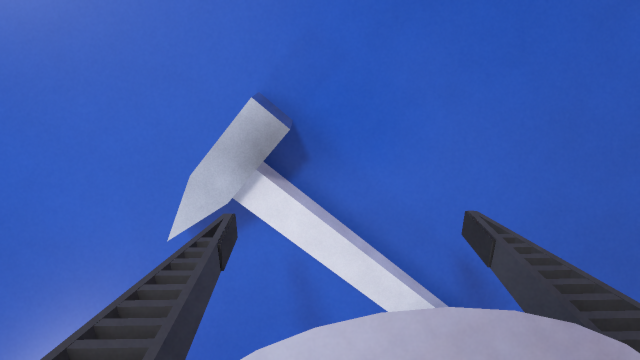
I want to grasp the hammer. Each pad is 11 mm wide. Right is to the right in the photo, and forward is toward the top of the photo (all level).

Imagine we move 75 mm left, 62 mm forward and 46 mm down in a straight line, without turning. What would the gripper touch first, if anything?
Nothing
